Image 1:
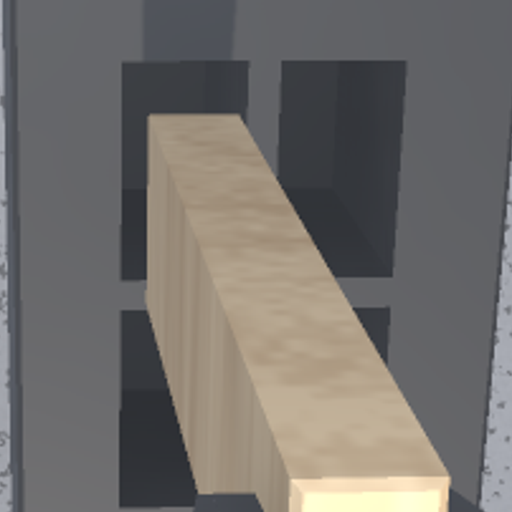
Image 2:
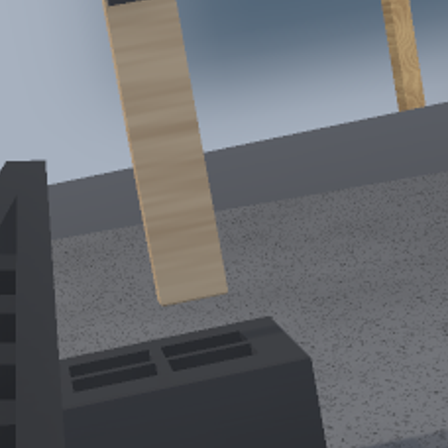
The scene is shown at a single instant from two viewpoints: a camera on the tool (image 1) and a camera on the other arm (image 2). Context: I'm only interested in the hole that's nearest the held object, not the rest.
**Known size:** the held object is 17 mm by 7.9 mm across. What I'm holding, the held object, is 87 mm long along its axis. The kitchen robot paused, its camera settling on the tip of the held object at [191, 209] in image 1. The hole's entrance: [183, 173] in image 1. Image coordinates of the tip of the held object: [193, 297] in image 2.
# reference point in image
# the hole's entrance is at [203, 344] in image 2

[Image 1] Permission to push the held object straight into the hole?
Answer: Yes. It's lined up and straight, so guide it straight in.
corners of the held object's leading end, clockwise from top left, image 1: [154, 120], [231, 119], [226, 294], [151, 295]
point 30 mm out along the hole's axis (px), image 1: [220, 260]
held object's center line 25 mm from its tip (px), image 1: [222, 289]
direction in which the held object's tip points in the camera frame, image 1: [-0.07, -0.43, 0.90]
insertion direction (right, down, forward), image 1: [-0.08, -0.43, 0.90]
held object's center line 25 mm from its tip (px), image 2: [175, 200]
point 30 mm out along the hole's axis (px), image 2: [181, 227]
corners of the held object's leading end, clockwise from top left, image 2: [160, 301], [221, 289], [226, 294], [163, 306]
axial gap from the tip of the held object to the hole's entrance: 12.0 mm
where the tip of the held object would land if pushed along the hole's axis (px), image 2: [201, 343]
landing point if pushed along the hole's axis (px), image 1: [177, 177]
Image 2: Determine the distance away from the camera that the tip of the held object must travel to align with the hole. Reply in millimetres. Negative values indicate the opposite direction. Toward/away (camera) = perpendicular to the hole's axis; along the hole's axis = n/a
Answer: -0.5
